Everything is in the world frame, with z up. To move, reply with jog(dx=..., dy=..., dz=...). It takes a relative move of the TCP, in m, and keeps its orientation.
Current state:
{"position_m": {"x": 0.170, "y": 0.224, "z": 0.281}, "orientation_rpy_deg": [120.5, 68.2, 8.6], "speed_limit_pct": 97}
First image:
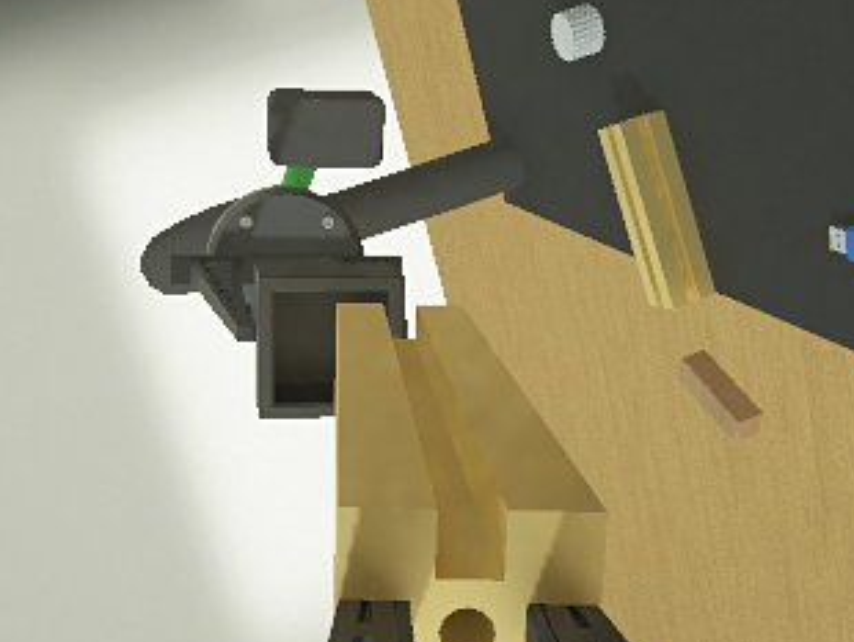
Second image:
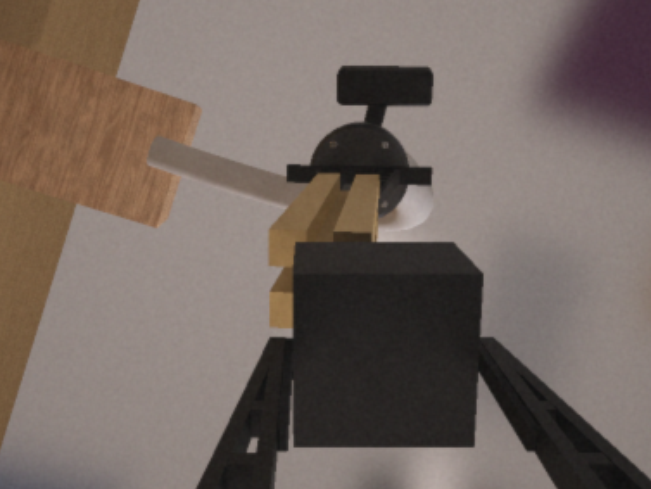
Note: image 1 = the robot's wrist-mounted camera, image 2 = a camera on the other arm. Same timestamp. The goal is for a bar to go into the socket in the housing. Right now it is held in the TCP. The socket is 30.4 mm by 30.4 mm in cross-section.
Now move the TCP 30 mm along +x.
jog(dx=0.030, dy=0.000, dz=0.000)
